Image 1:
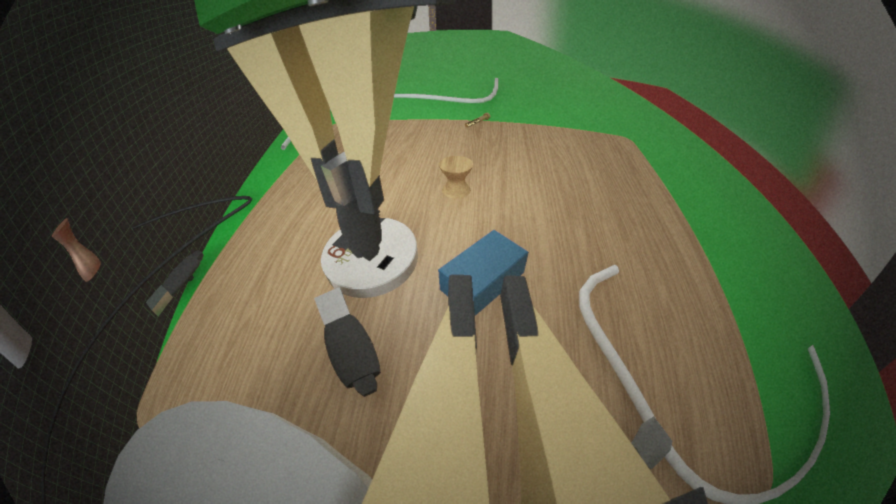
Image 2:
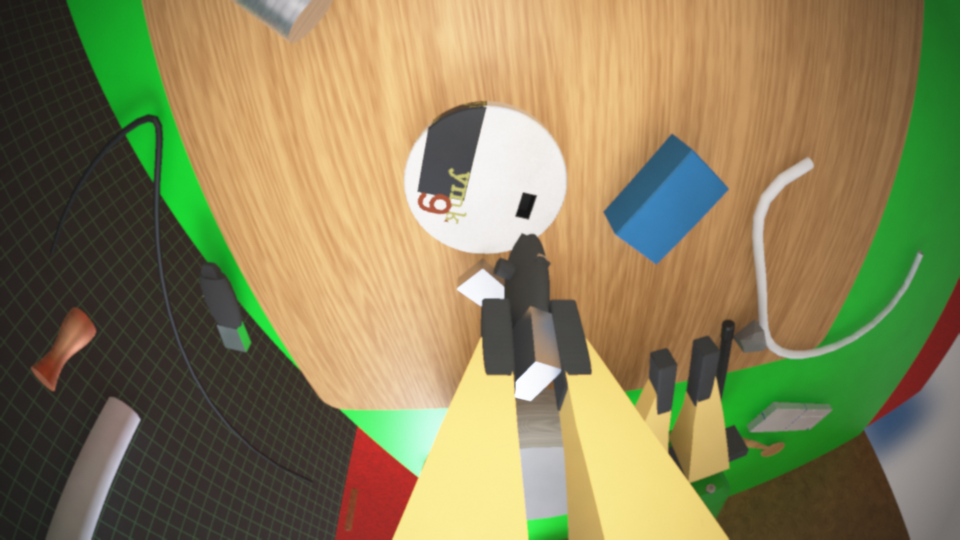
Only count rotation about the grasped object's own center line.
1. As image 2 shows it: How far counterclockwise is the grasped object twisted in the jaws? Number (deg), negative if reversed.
-23
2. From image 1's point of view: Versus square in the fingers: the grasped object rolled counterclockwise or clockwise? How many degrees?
Clockwise, 23°
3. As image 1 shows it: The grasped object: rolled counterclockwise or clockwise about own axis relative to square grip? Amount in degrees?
Clockwise, 23°
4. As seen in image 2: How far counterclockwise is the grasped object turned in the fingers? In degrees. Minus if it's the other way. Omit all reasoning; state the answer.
-23
